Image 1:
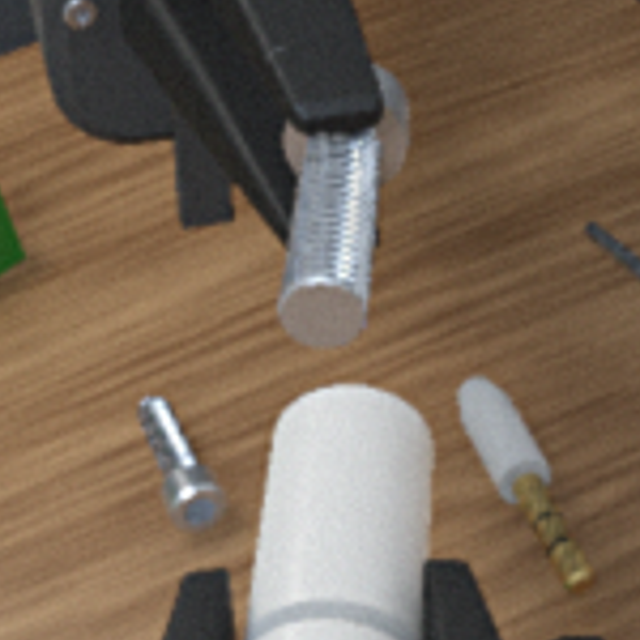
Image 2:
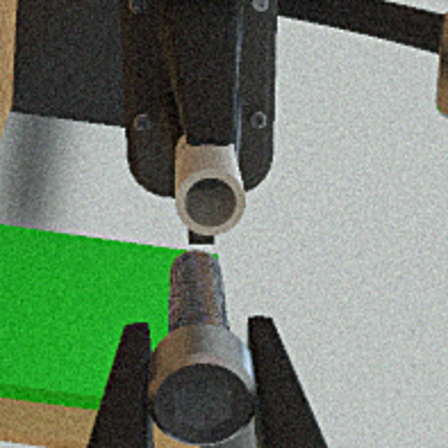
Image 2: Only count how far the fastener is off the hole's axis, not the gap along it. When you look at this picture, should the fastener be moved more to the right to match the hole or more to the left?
right
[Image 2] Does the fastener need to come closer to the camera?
Yes.
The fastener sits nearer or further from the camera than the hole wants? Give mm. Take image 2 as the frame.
Further, 3.8 mm.
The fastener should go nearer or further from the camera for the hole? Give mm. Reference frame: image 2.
Nearer, 3.8 mm.
